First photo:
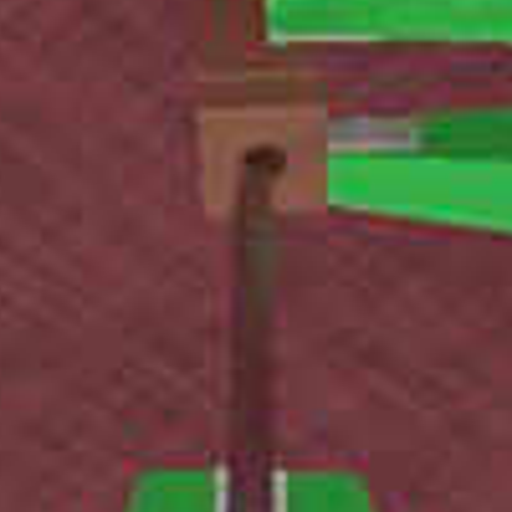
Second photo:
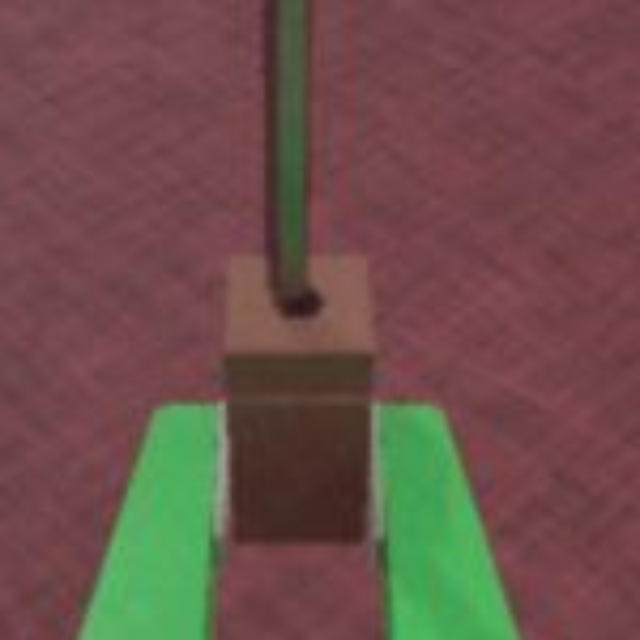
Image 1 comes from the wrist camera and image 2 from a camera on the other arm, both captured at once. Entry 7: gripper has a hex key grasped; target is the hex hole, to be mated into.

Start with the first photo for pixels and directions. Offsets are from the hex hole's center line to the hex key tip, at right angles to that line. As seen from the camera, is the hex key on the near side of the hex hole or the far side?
far
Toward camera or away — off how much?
1.1 mm away from the camera.
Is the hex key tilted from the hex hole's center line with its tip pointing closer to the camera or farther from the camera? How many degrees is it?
0 degrees
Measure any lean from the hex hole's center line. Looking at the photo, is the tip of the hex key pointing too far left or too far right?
It's pointing too far right.
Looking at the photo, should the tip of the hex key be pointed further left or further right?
It should be pointed further left.
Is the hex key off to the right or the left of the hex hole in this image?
The left
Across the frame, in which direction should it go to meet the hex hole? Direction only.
right
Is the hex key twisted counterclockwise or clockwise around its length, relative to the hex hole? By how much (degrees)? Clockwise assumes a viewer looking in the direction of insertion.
Hard to tell from this view: somewhere between 1 degree counterclockwise and 32 degrees counterclockwise. I'd look again from closer, or from another side.
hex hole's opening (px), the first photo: (264, 164)
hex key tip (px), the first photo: (254, 176)
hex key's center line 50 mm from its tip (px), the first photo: (250, 496)
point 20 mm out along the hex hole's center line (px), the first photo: (273, 275)
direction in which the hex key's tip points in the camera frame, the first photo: [0.03, -0.66, 0.75]
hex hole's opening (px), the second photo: (298, 300)
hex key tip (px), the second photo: (287, 287)
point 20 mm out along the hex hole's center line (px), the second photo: (298, 148)
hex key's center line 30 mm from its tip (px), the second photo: (287, 37)
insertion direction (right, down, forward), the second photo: [0.00, 0.74, 0.67]
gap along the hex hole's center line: 0.7 mm
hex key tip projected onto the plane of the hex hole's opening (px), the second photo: (287, 292)
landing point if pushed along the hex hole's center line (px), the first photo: (254, 172)
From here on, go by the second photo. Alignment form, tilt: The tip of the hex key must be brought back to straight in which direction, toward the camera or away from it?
The tip must be brought back 3° away from the camera.
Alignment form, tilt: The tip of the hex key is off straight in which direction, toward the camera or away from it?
The tip is off straight by 3° toward the camera.
